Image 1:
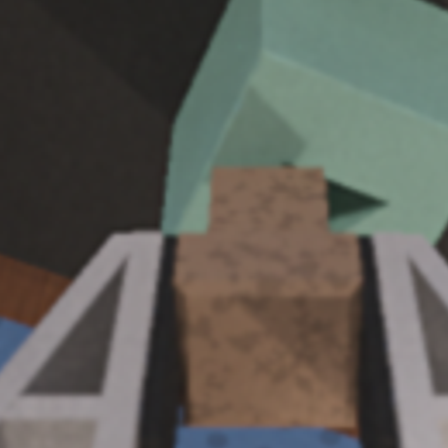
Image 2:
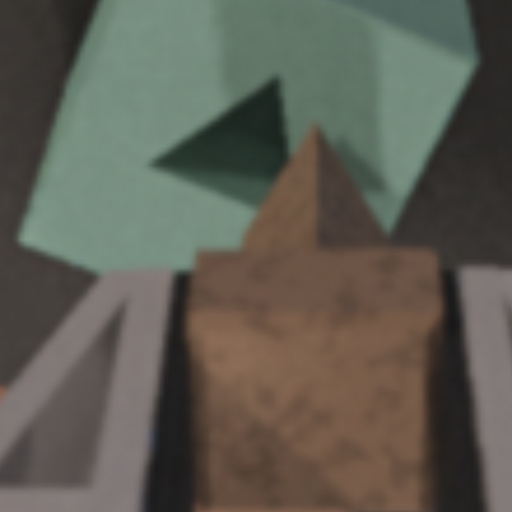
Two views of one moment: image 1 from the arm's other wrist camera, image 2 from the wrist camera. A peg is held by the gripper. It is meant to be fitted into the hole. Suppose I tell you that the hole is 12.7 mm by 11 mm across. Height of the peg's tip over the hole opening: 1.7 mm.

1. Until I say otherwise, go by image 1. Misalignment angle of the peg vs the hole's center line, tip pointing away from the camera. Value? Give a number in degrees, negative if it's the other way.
2.0
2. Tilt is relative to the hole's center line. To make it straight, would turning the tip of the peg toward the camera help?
Yes
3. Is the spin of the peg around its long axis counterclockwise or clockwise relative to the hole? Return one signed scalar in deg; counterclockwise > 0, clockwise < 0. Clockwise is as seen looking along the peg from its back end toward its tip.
24.0
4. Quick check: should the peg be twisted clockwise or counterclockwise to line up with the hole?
clockwise
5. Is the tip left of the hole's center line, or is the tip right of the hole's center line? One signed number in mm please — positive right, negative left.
-5.5
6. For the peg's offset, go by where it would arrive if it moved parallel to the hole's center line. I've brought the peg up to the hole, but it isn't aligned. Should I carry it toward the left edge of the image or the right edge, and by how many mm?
The right edge, 5.5 mm
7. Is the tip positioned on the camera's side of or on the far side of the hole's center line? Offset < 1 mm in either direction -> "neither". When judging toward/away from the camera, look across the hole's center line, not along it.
Camera's side
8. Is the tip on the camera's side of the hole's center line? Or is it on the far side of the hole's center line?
Camera's side
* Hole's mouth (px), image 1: [321, 209]
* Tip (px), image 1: [267, 194]
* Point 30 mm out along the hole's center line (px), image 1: [333, 388]
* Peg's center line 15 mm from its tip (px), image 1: [267, 271]
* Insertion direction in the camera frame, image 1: [0.00, -0.56, 0.83]
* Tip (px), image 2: [315, 199]
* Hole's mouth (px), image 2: [241, 156]
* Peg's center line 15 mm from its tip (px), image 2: [315, 301]
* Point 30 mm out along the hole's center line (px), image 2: [222, 359]
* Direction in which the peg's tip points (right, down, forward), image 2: [0.00, -0.53, 0.85]
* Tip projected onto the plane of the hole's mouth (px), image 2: [315, 189]
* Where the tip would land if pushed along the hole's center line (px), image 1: [267, 186]
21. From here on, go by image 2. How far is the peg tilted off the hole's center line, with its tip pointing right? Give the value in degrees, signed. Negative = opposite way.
-0.3
